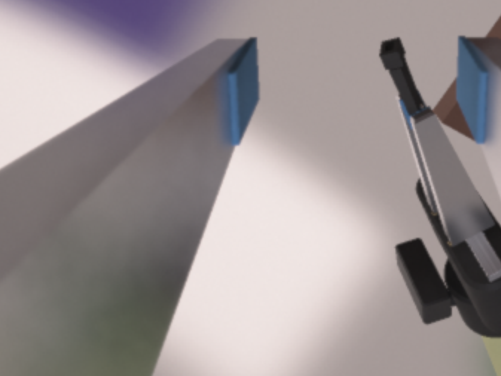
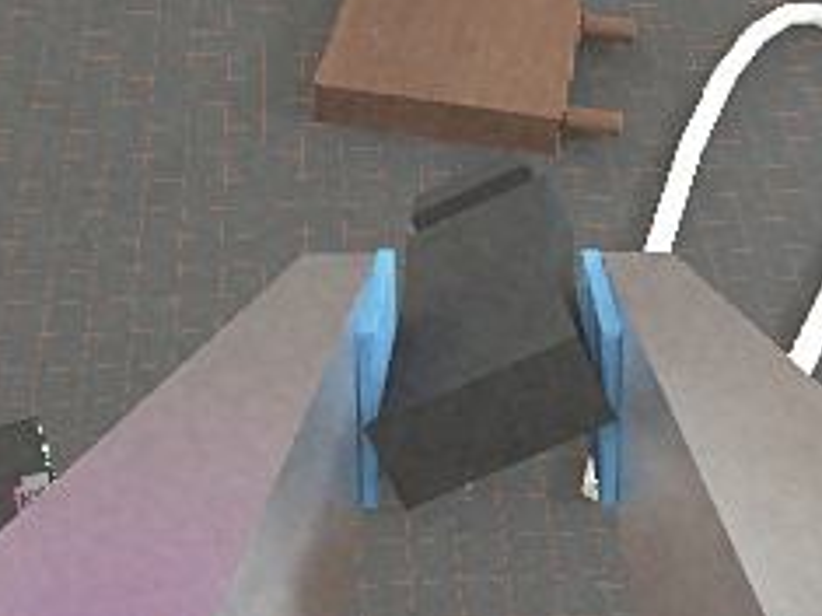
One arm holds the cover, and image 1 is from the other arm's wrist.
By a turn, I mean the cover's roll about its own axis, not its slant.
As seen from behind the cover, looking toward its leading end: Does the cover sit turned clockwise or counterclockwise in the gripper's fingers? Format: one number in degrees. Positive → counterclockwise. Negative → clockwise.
+25
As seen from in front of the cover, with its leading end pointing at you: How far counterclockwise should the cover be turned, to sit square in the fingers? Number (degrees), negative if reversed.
+25
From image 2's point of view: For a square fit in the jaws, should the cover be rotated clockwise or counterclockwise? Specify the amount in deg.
25 degrees clockwise
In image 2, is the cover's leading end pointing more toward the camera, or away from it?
away
